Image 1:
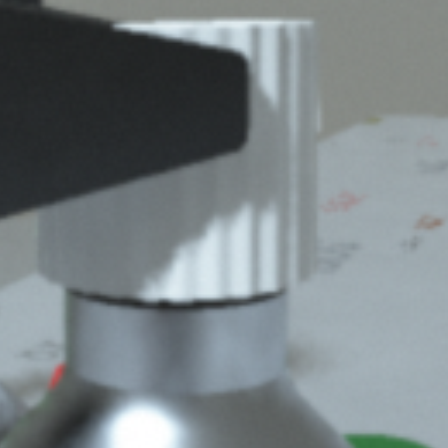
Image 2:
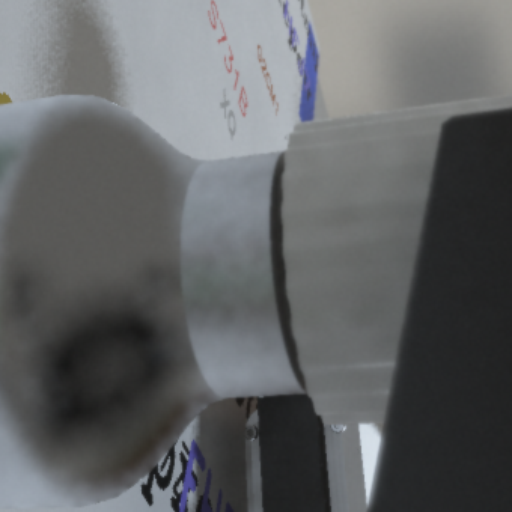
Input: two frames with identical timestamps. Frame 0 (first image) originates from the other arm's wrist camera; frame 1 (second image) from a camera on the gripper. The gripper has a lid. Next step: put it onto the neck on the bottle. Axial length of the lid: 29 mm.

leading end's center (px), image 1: [174, 266]
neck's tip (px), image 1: [174, 278]
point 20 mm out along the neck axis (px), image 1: [173, 114]
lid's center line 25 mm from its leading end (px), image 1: [172, 60]
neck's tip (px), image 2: [305, 266]
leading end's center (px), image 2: [318, 266]
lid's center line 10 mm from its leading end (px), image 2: [405, 259]
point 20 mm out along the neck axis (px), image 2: [483, 250]
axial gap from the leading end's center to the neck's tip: 1.5 mm
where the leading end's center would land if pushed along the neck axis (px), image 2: [306, 267]
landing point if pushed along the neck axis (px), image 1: [174, 278]
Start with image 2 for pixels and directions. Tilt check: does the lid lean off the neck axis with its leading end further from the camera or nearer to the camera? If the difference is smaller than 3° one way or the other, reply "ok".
ok
